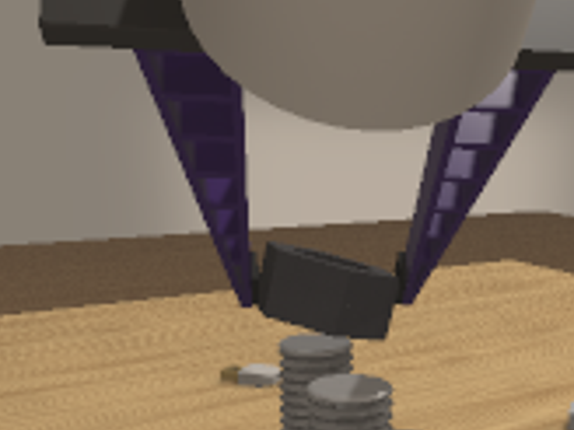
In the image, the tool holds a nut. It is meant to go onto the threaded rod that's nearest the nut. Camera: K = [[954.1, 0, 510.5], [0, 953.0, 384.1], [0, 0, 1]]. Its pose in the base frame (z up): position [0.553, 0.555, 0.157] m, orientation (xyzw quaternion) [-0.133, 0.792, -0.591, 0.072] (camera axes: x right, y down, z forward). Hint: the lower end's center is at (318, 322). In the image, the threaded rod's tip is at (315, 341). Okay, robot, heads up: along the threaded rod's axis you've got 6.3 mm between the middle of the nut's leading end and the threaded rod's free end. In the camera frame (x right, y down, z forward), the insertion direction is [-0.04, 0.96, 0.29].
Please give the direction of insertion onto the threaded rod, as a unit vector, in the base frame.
[0.00, 0.00, -1.00]

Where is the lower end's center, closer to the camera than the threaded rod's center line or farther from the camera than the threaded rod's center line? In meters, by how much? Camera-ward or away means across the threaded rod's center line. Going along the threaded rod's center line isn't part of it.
Unclear from this view: probably between 0.0050 m closer and 0.0140 m farther. A closer look or another angle would help.

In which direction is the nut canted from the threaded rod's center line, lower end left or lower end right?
Left

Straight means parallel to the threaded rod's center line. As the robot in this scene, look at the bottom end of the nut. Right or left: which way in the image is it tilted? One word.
left

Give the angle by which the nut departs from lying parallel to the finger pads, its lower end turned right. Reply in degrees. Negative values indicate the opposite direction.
-14

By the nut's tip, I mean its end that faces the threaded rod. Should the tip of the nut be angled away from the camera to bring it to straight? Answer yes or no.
yes

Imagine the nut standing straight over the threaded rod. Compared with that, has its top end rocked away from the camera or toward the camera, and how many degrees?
Away from the camera, 5 degrees.

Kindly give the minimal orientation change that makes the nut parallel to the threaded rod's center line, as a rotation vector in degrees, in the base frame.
[-11, 10, 0]

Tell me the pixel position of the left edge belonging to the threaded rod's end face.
(280, 342)

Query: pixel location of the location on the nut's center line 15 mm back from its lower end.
(329, 276)

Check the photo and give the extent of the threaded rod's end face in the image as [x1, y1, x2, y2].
[280, 333, 350, 350]

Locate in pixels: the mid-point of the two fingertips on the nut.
(327, 292)

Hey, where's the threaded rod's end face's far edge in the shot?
(315, 333)

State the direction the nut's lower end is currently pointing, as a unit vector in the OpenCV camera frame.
[-0.27, 0.95, 0.16]

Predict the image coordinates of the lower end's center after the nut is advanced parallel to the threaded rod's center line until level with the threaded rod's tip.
(319, 341)
